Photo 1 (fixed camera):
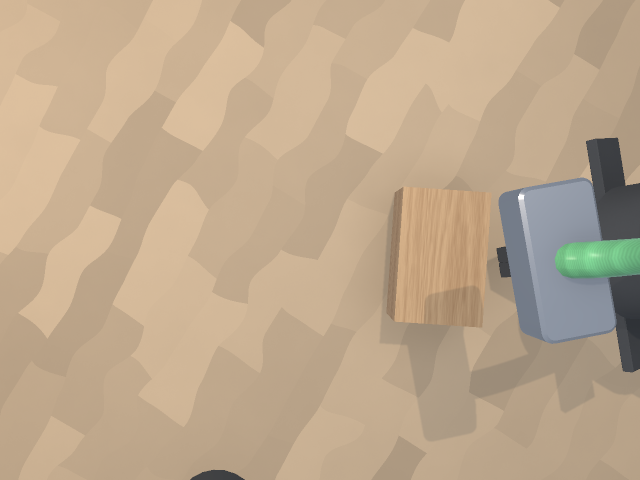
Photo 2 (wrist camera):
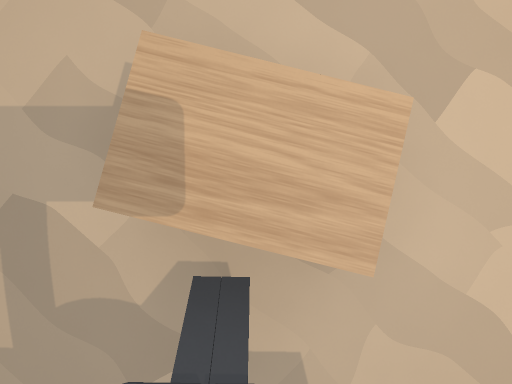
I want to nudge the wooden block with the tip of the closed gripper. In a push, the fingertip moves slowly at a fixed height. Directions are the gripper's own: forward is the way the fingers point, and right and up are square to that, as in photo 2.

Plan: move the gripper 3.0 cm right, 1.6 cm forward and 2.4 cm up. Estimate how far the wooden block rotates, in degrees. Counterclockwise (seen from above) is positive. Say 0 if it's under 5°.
25
